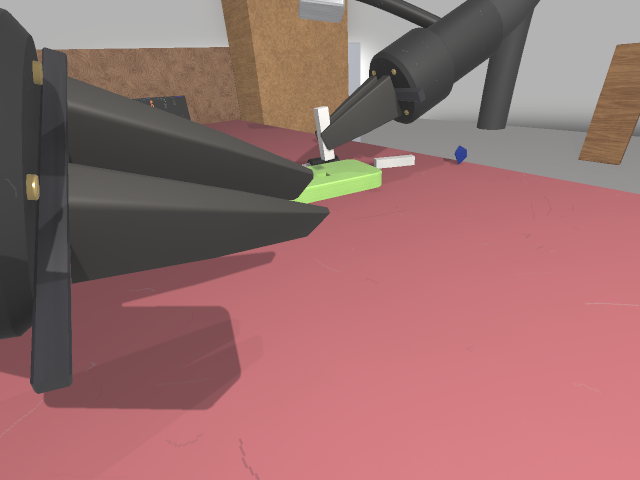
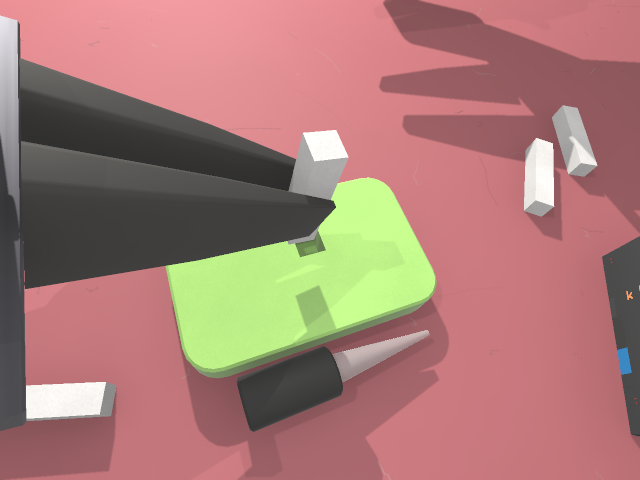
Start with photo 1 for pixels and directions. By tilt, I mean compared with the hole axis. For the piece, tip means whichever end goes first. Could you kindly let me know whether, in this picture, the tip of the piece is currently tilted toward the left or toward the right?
The tip is tilted toward the right.
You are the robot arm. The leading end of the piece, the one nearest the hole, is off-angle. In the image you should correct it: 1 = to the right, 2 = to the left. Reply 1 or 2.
2
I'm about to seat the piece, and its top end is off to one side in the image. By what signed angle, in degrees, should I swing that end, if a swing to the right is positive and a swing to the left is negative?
5°
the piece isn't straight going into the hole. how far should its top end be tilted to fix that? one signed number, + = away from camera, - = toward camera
+2°
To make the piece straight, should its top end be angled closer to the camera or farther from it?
It should be angled farther from the camera.
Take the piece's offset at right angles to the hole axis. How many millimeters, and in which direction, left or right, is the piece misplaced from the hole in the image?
6 mm, right
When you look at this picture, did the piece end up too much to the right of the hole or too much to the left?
right
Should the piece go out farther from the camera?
No
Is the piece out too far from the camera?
Yes
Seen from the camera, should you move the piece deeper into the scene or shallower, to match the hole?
Shallower
